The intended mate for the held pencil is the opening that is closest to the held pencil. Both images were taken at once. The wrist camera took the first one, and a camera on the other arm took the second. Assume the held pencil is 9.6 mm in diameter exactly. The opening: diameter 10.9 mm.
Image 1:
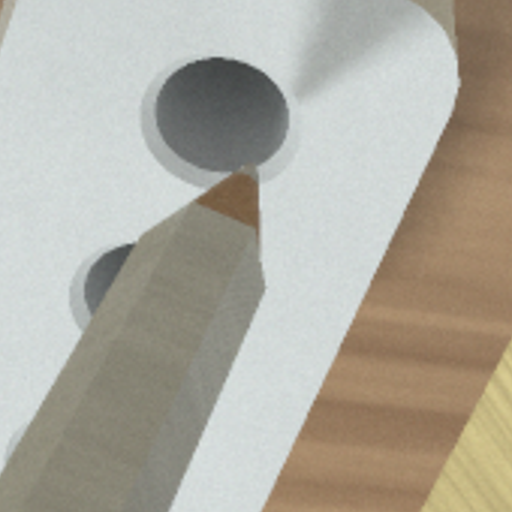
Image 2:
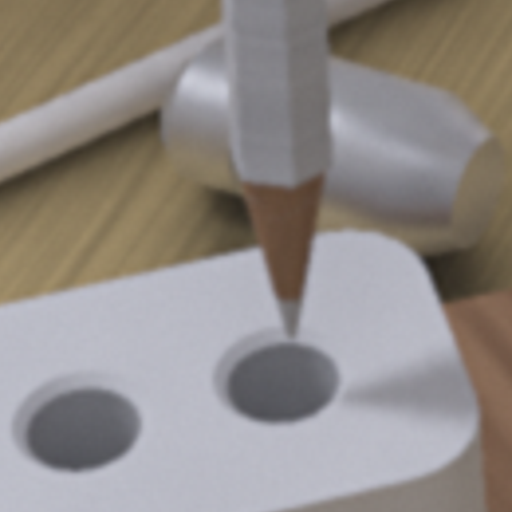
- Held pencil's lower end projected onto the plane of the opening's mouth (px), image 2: (298, 390)
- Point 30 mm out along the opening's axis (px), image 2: (252, 135)

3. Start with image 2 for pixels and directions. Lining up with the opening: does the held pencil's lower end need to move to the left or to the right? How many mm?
Left, 1.3 mm
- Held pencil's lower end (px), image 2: (291, 336)
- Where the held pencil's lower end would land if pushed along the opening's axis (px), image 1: (255, 124)

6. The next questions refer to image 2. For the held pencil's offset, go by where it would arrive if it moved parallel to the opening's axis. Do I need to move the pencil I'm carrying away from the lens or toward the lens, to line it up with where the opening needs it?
I need to move it away from the lens.

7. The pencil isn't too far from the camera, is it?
No, it isn't.
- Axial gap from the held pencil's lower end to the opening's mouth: 7.1 mm

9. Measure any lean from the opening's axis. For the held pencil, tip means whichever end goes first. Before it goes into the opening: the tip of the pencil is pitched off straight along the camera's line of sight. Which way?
Toward the lens

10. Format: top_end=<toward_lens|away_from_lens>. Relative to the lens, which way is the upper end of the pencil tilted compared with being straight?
top_end=away_from_lens
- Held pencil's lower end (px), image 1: (251, 167)
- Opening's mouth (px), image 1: (221, 123)
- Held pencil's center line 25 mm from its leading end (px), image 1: (185, 298)
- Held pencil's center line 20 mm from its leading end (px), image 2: (281, 148)

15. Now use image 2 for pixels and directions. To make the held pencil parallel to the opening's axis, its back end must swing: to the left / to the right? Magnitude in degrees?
Left, 3°

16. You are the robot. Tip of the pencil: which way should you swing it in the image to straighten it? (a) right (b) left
a
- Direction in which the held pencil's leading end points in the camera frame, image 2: [0.01, 0.88, 0.47]
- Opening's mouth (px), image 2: (282, 374)
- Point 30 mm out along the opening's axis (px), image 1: (200, 327)

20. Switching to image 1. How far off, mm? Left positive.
-2.7 mm
